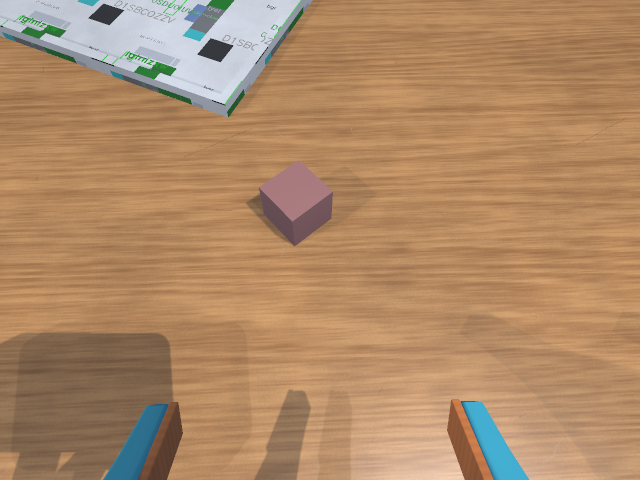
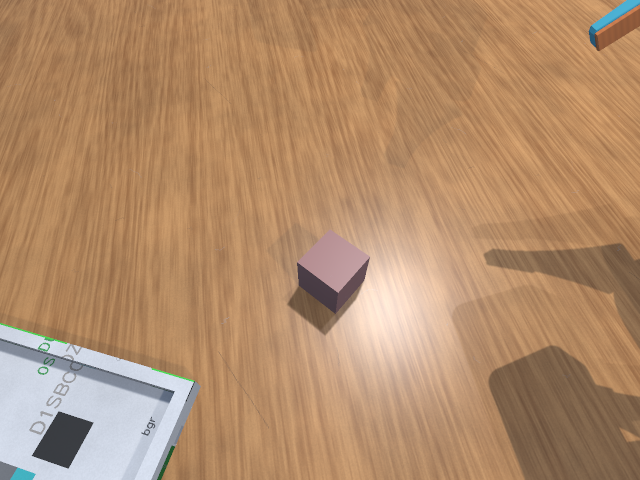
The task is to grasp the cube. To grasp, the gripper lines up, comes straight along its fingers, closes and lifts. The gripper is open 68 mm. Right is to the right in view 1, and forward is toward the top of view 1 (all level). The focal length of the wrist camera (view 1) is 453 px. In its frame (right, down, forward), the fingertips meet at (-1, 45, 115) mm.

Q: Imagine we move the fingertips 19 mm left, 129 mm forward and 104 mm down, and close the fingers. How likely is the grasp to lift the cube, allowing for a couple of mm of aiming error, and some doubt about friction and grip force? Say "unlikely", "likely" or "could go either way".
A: likely

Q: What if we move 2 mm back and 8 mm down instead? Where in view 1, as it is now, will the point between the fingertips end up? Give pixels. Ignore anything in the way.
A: (315, 425)

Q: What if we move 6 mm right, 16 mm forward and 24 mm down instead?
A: (335, 372)
